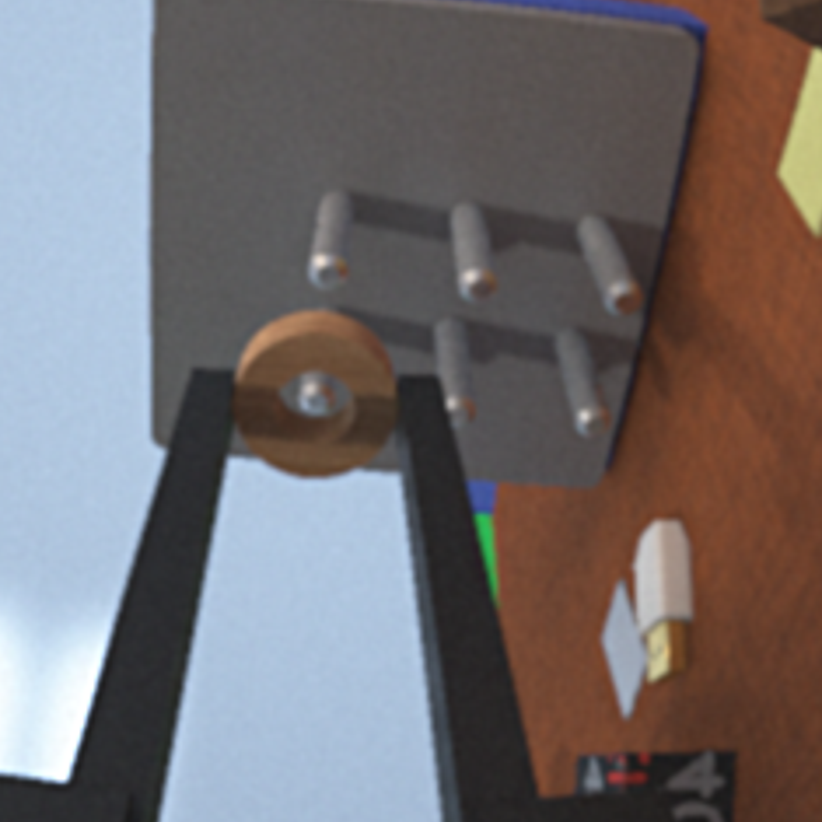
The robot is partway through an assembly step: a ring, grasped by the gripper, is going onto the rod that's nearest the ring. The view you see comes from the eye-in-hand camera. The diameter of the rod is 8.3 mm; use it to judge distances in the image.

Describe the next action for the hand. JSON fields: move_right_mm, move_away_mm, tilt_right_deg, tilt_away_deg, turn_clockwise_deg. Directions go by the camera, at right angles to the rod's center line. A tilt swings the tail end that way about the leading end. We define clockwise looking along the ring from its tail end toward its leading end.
{"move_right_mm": -0.6, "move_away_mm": -1.7, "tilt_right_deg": -3, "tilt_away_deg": 8, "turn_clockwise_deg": 0}
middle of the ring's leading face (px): (315, 383)
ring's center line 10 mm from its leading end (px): (315, 408)
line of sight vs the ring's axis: 25°
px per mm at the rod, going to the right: 4.7
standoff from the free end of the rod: 39.6 mm
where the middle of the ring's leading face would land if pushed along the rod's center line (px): (330, 283)
